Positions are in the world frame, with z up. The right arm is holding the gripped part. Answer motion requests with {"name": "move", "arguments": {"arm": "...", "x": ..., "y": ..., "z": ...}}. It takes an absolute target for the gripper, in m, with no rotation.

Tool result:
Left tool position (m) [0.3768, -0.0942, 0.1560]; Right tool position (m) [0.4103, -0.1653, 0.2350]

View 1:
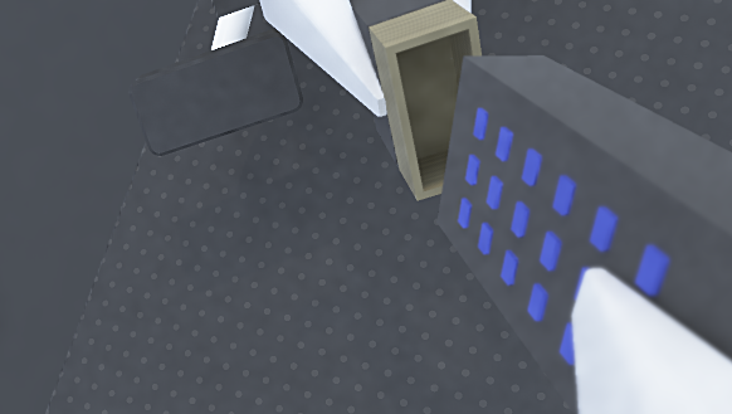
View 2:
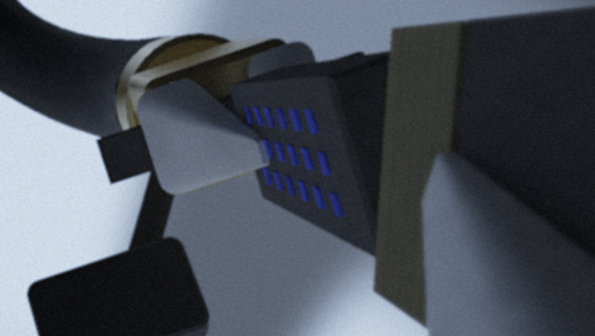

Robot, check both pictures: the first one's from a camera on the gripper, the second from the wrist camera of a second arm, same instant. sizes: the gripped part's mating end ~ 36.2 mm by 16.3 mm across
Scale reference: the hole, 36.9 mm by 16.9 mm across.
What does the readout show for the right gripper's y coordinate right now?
-0.1653
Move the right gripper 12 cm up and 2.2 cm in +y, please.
{"name": "move", "arguments": {"arm": "right", "x": 0.4103, "y": -0.1433, "z": 0.3550}}
